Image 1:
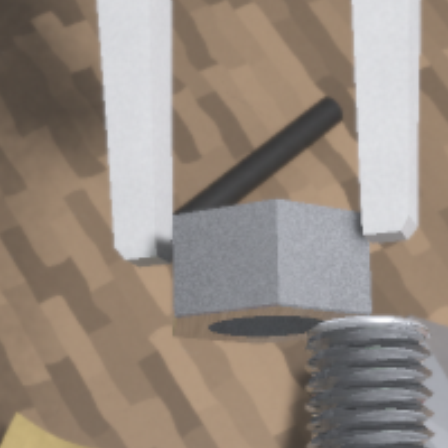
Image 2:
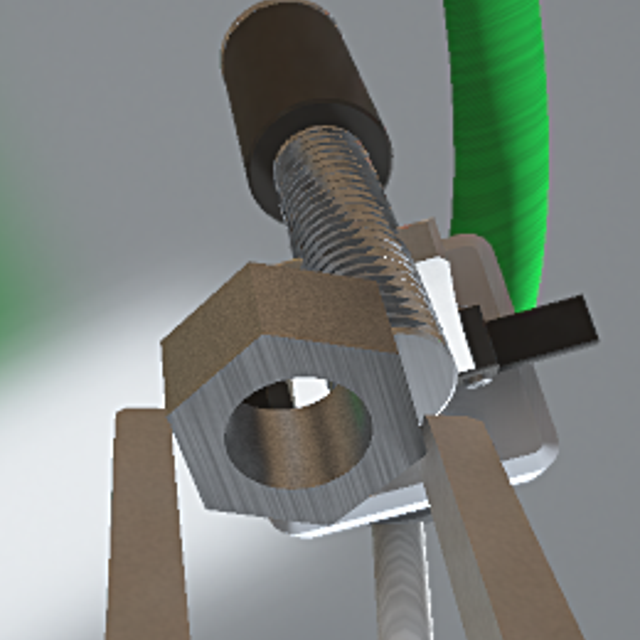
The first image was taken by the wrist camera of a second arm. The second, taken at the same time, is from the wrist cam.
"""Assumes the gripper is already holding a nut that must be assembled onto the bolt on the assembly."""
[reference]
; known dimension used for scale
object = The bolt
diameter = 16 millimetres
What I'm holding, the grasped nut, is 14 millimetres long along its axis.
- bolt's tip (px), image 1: [366, 330]
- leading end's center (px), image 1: [267, 326]
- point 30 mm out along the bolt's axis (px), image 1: [359, 111]
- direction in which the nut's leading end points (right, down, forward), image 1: [0.02, 0.99, -0.13]
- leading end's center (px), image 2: [282, 357]
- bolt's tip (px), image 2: [394, 384]
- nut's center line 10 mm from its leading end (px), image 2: [294, 413]
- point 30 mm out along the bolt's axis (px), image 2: [451, 551]
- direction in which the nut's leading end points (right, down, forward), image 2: [0.00, -0.56, 0.83]
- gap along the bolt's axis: 0.32 cm
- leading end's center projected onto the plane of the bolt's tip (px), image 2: [279, 342]
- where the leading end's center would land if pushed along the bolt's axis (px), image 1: [268, 349]
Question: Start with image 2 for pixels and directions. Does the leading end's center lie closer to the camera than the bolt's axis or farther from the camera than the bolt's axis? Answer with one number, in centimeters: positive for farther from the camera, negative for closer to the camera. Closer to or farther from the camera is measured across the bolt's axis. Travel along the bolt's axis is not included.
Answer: -1.01
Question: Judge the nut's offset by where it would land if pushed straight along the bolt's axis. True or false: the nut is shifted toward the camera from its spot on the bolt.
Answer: True
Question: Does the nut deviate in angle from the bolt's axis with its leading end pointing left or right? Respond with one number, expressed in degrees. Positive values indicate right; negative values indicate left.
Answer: +1
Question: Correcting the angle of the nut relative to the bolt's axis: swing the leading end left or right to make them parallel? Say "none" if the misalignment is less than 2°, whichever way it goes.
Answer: none
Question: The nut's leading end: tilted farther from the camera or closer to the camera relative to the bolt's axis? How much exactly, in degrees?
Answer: 5° closer
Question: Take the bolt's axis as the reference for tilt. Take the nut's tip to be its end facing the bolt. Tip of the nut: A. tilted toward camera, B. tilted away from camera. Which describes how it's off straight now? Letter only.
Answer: A
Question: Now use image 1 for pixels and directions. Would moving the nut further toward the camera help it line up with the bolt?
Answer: Yes
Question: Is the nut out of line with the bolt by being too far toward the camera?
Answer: No
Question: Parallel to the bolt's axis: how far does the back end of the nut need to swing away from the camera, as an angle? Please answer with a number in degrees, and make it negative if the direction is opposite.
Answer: +5
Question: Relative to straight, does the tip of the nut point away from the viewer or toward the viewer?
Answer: away
